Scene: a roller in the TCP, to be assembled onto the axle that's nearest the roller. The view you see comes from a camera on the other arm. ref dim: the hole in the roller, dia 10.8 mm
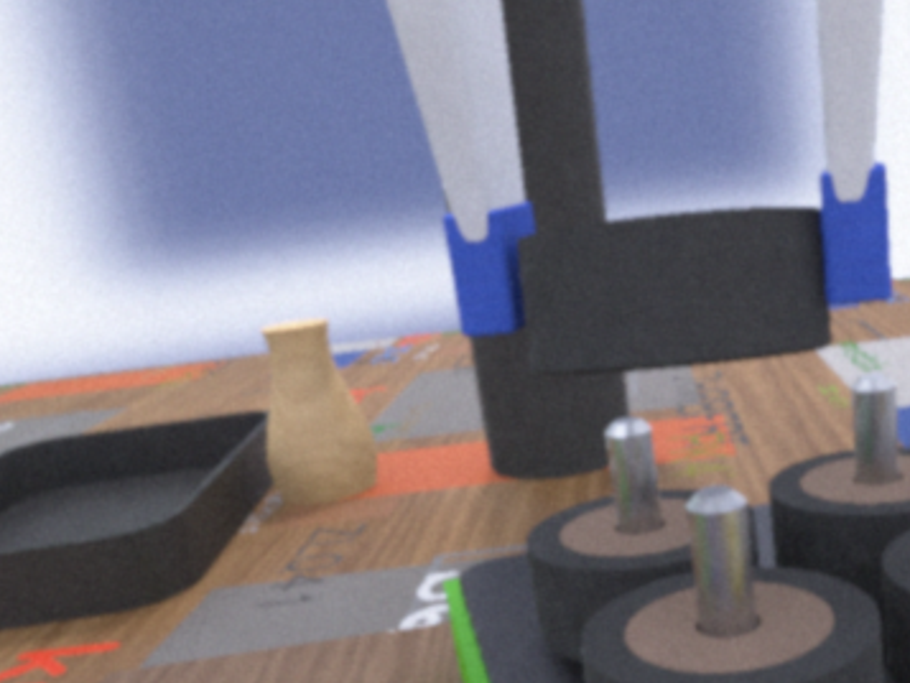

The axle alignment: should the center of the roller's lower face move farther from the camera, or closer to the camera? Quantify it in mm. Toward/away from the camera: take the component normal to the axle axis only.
12 mm closer
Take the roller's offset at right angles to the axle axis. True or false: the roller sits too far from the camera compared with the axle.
True
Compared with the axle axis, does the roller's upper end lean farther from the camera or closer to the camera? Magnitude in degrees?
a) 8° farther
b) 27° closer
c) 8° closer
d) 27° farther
a
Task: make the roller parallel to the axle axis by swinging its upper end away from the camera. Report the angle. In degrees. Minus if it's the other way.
-8
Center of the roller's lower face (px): (681, 359)
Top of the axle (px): (714, 490)
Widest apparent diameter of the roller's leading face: 302 px
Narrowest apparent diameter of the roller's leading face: 14 px
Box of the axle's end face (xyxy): [697, 485, 732, 496]
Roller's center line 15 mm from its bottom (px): (672, 263)
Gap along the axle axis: 18 mm
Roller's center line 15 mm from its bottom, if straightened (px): (670, 264)
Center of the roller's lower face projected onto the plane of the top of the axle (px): (693, 470)
